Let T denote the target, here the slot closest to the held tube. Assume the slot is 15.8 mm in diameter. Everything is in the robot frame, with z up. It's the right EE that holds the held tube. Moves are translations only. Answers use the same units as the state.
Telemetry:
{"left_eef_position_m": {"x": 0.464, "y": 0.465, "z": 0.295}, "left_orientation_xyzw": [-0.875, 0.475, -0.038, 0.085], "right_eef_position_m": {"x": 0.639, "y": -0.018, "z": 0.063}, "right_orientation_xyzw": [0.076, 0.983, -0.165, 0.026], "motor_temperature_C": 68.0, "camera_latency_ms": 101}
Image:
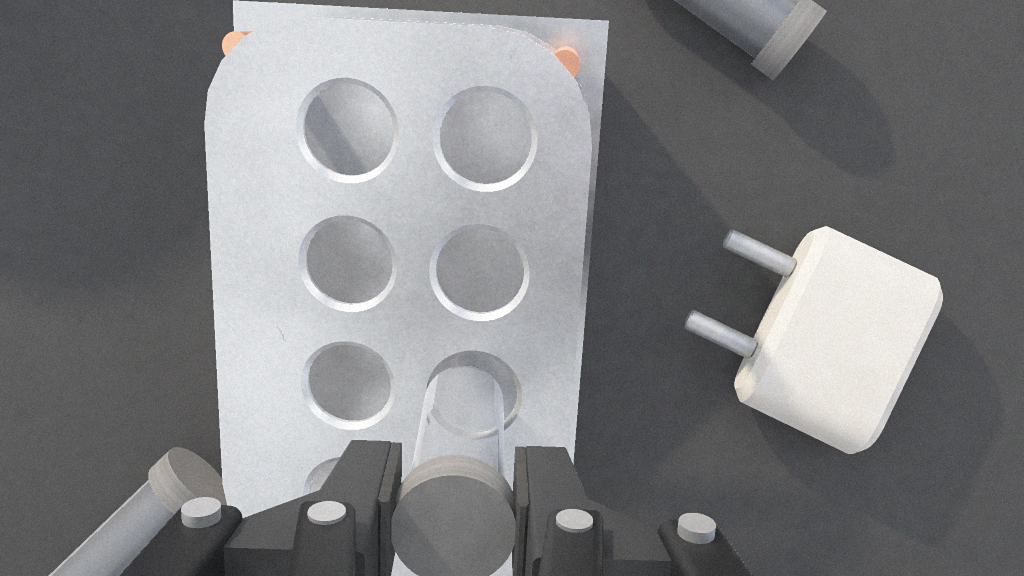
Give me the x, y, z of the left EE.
{"x": 0.464, "y": 0.465, "z": 0.295}
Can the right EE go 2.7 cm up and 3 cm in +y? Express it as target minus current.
{"x": 0.000, "y": 0.030, "z": 0.027}
